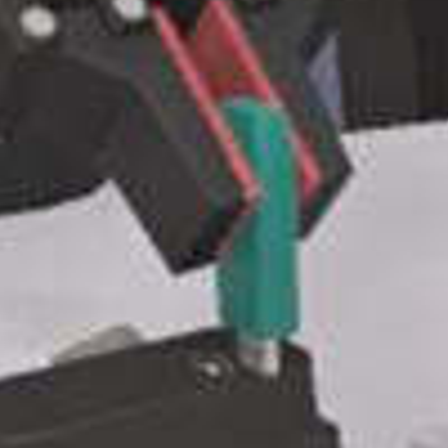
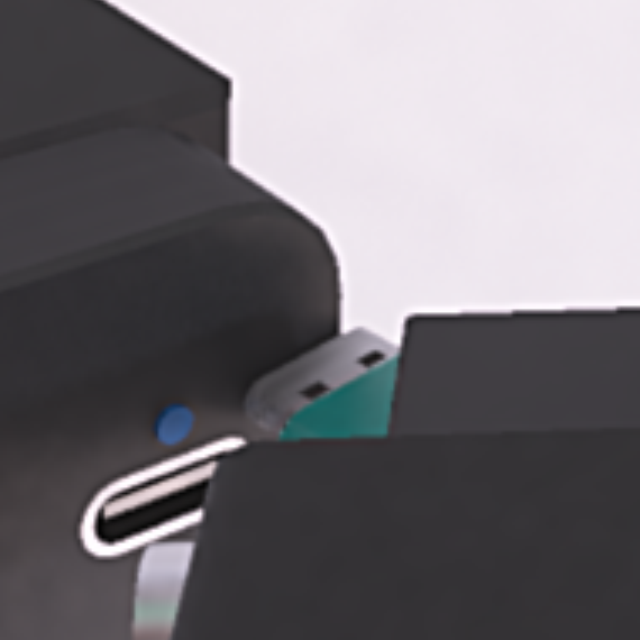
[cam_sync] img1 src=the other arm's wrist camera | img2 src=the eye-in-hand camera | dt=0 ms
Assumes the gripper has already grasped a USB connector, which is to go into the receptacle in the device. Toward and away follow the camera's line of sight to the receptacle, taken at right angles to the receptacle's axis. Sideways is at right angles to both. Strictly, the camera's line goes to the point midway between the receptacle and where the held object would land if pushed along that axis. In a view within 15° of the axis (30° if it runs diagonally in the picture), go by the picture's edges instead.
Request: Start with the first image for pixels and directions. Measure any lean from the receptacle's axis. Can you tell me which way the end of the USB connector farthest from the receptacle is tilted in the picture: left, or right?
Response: Right

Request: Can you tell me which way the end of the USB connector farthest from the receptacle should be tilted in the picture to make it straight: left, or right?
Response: Left

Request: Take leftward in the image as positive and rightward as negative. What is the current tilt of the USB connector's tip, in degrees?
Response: 5°

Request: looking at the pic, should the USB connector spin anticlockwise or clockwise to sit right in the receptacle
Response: clockwise

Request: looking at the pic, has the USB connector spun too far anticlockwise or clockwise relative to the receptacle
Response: anticlockwise

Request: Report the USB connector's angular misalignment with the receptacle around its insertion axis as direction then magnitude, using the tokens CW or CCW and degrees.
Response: CCW 8

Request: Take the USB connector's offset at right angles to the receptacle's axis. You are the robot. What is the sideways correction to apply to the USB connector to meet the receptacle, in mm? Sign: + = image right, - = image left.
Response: -7.2 mm

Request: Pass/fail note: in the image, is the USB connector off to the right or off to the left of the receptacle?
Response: Off to the right

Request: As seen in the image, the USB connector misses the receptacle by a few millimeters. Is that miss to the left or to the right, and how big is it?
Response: To the right, 7.2 mm

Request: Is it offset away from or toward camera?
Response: Toward

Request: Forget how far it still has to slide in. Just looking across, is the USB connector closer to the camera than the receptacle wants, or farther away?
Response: closer

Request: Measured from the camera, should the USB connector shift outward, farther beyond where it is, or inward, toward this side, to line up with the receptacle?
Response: Outward
